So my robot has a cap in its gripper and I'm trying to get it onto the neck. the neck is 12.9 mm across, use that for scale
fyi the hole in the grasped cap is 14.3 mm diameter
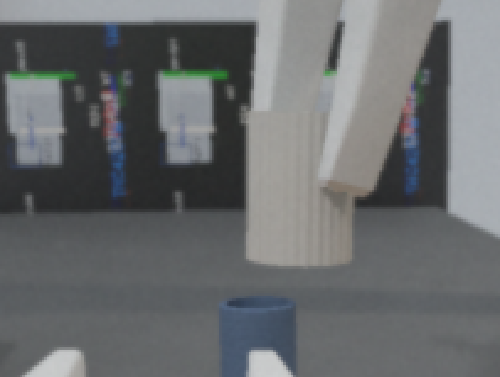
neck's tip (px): (257, 302)
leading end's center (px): (299, 258)
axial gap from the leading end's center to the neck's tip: 6.3 mm
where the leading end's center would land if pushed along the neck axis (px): (299, 294)
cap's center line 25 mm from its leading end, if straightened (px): (297, 112)
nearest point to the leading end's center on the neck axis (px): (256, 265)

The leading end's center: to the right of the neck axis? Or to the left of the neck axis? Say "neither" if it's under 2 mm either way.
right

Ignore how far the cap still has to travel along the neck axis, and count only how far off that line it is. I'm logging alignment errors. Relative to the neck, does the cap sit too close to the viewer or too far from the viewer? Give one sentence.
It sits too far from the viewer.

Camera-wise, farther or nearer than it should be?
Farther
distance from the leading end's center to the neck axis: 10.3 mm
